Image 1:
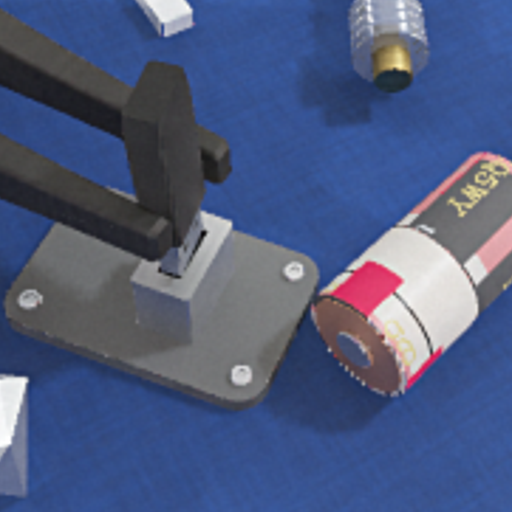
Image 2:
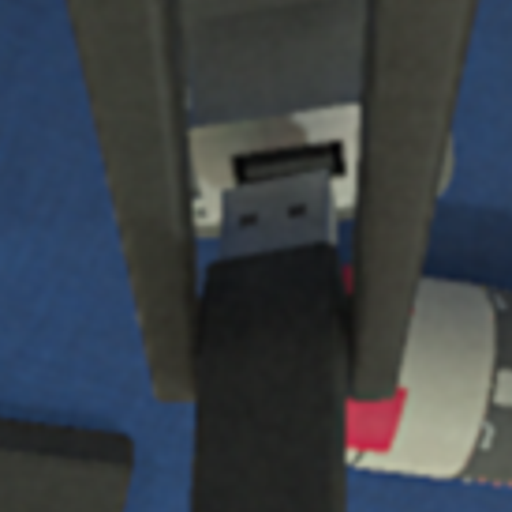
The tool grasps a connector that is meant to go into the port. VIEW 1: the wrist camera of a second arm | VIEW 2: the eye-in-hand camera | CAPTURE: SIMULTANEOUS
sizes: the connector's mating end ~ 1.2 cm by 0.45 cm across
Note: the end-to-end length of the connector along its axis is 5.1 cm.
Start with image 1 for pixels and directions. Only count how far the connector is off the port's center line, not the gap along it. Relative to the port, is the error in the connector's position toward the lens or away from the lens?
Toward the lens
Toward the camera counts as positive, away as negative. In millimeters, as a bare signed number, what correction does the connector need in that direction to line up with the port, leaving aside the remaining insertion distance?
-1.6
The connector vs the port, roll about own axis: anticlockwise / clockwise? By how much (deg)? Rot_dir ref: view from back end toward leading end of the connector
6 degrees anticlockwise
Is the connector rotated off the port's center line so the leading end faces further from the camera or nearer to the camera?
Further
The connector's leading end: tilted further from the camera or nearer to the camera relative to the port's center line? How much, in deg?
2 degrees further
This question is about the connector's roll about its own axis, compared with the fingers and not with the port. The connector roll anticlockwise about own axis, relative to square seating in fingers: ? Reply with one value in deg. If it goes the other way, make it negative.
14
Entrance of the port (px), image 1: (182, 250)
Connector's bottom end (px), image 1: (182, 248)
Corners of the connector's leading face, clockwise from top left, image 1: (182, 221), (204, 226), (182, 276), (160, 271)
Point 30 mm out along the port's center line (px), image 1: (174, 160)
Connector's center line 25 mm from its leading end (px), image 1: (169, 177)
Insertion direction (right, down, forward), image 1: [-0.11, 0.69, 0.71]
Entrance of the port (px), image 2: (288, 166)
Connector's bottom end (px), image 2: (278, 194)
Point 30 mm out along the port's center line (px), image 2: (300, 379)
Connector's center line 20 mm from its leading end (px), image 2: (274, 333)
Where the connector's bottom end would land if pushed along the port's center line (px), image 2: (277, 173)
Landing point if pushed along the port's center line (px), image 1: (183, 257)
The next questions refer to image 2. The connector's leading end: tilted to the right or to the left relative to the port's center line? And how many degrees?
3 degrees right
